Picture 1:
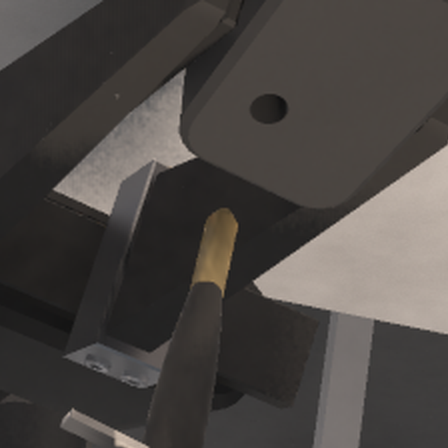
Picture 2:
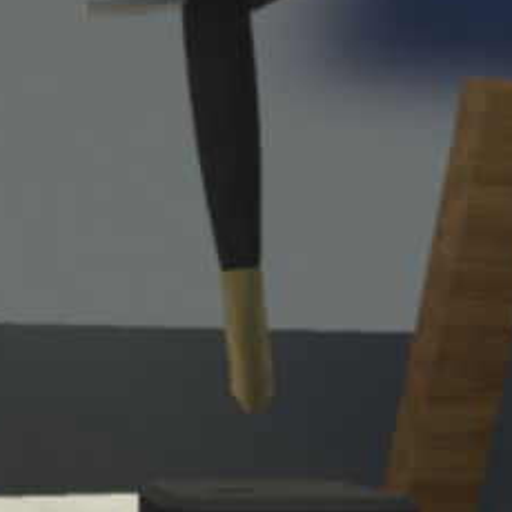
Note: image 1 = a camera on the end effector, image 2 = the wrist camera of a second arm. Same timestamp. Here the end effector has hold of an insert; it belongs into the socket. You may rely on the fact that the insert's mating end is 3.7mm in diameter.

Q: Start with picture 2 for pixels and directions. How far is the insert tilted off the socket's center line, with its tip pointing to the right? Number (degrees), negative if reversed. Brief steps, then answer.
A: Tip at [254, 411]
30 mm back along its center line: [222, 81]
If it were straight, that would be at [252, 82]
The difference has a component of 30.1 px to the left
At about 11.22 px/mm, that's 30.1 / 11.22 = 2.7 mm
Its tail end leans asin(2.7 / 30) = 5° that way, so its tip points to the right
Answer: +5

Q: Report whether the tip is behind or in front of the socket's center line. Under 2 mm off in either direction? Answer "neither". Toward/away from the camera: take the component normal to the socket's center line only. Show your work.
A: Picture 2: tip at [254, 411], socket at [230, 490]
Picture 1: tip at [224, 213], socket at [268, 109]
Let g be the gap along the axis, d the offset away from picture 2's camera, and s the offset to the right in picture 2
s ≈ 2.4 mm
In picture 2 it looks 7.2 mm out along the axis: 1.0 g + 0.07 d = 7.2
In picture 1 it looks -4.5 mm across the axis (right is positive): 0.68 d + 0.73 s = -4.5
Solving: g = 7.8 mm, d = -9.2 mm
Answer: in front

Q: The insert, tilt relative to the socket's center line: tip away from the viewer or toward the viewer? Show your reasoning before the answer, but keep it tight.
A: If it were straight, the insert would be seen about 90° from end-on
It's seen about 87° from end-on
Its tail end leans 90 - 87 = 3° toward the viewer, so its tip points away from the viewer
Answer: away

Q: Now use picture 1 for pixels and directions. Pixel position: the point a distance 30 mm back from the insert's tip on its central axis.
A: [180, 410]

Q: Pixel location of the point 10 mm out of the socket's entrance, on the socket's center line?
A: [265, 170]

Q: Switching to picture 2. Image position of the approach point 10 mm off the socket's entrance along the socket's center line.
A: [229, 389]

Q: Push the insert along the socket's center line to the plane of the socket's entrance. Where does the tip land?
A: [255, 497]

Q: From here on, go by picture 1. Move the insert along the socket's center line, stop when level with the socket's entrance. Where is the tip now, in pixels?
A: [227, 167]

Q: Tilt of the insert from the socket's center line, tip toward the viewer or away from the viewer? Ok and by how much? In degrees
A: away, 1 deg

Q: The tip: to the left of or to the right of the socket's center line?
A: left

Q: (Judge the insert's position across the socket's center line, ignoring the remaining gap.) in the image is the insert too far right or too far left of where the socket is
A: too far left
